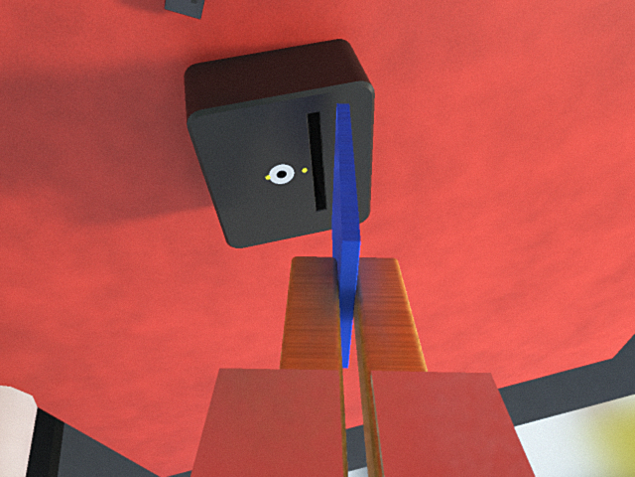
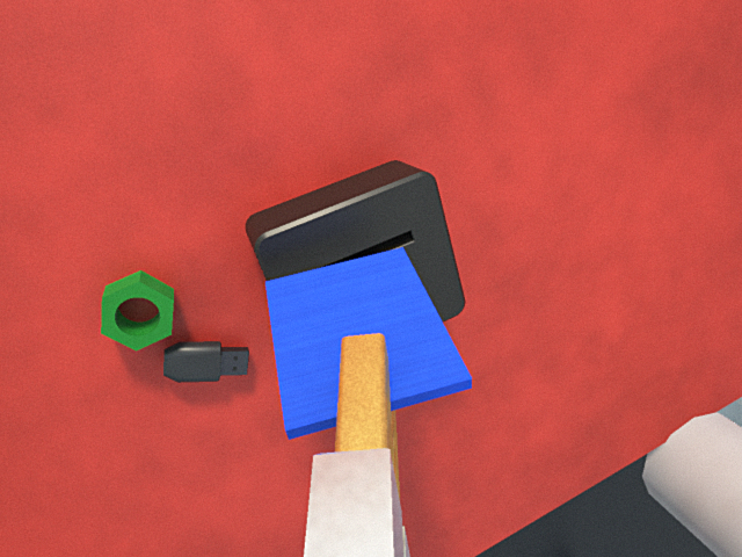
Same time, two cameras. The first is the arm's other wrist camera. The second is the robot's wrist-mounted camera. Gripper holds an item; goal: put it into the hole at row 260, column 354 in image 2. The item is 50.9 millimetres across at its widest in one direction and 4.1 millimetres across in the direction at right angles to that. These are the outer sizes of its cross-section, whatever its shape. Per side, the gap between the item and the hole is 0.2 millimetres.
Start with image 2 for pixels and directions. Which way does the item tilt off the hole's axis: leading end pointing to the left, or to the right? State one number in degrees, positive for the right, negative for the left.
5
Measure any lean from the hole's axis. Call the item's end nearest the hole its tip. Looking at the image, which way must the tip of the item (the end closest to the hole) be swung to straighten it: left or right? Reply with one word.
left
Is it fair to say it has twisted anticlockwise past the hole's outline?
No
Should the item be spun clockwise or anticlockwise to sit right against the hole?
anticlockwise
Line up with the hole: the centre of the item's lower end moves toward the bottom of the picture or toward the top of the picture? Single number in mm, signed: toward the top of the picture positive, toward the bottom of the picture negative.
-2.6
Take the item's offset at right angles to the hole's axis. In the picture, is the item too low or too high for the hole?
It's too high in the picture.
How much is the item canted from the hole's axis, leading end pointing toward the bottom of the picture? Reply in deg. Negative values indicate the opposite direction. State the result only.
-14
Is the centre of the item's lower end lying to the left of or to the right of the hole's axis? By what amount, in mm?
11.3 mm left
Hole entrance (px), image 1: (317, 167)
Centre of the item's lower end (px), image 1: (339, 168)
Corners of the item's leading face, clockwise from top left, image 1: (336, 103), (349, 103), (342, 222), (331, 221)
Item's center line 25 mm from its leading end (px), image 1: (341, 211)
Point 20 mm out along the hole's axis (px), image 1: (329, 202)
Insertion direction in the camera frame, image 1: [-0.21, -0.75, 0.63]
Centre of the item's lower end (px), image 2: (335, 268)
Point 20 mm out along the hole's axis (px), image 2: (370, 277)
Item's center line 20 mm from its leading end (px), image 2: (346, 301)
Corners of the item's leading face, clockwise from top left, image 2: (265, 281), (402, 247), (403, 256), (268, 290)
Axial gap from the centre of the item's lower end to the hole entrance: 14.0 mm
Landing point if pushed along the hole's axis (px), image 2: (326, 256)
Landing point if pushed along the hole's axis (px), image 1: (330, 144)
